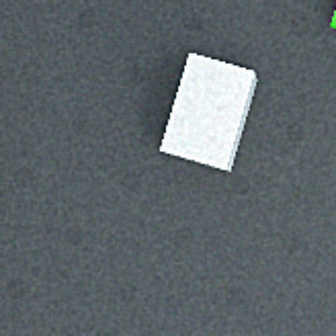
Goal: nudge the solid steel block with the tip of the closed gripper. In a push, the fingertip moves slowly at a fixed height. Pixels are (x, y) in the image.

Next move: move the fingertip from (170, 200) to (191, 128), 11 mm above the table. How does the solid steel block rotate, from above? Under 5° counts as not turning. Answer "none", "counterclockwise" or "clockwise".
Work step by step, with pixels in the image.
In the image, it goes mostly up.
The center of mass is at (210, 113).
The push's line passes left of the center of mass.
Pushing up, left of the center of mass, turns it clockwise.
Answer: clockwise
